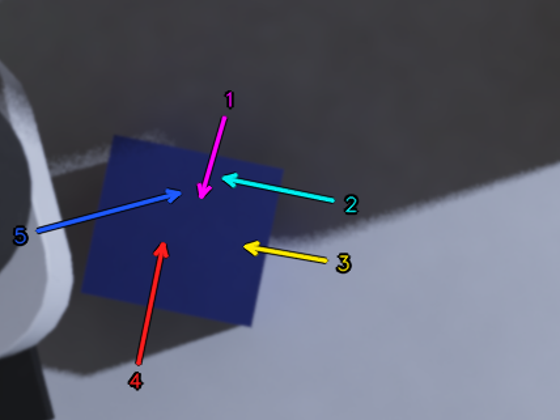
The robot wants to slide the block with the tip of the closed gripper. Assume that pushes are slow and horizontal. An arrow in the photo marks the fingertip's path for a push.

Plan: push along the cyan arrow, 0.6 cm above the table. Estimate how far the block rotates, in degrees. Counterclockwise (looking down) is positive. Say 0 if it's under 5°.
33
